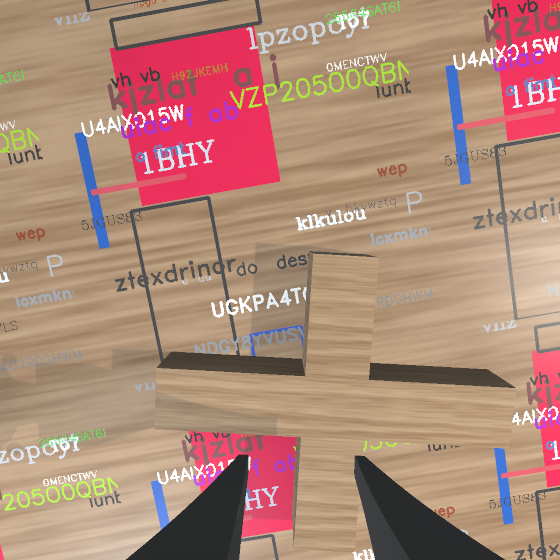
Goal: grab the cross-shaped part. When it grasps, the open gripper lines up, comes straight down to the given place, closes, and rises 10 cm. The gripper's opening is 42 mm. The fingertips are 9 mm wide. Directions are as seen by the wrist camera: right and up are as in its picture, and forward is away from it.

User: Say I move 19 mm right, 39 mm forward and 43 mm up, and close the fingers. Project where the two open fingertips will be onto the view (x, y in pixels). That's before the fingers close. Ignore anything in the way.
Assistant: [292, 340] and [379, 341]

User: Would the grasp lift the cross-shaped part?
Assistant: Yes
